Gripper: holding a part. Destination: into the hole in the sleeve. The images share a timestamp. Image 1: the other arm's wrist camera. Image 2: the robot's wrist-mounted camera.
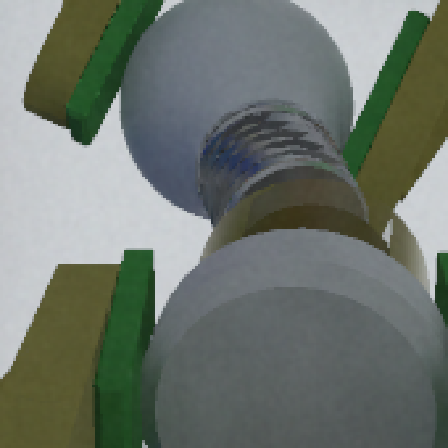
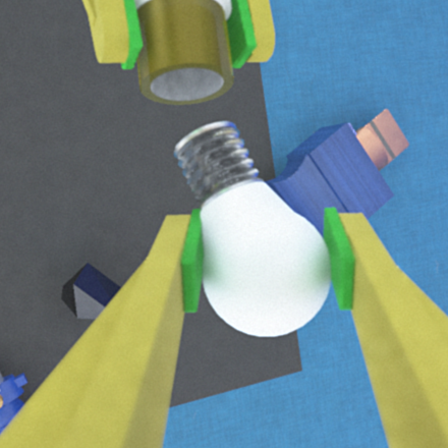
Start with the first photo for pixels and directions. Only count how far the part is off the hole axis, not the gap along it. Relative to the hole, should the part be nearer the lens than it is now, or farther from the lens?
Farther
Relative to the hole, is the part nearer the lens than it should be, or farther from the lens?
Nearer
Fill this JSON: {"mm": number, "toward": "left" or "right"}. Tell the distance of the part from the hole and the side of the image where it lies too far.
{"mm": 2.1, "toward": "left"}
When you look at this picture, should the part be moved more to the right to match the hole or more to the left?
right
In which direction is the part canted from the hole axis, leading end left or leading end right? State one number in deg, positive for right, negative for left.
17
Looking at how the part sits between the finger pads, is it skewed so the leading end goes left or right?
right
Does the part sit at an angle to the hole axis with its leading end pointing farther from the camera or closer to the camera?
farther
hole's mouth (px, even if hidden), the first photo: (312, 290)
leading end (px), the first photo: (296, 231)
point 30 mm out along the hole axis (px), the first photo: (327, 180)
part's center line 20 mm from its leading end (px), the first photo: (254, 142)
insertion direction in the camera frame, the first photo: [-0.06, 0.36, -0.93]
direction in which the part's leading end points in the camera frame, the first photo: [0.21, 0.47, -0.86]
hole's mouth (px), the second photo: (187, 85)
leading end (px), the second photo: (204, 138)
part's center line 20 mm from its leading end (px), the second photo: (246, 226)
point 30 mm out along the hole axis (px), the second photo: (203, 227)
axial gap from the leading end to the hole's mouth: 11.9 mm
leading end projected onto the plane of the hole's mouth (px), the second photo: (198, 83)
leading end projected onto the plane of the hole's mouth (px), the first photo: (288, 278)
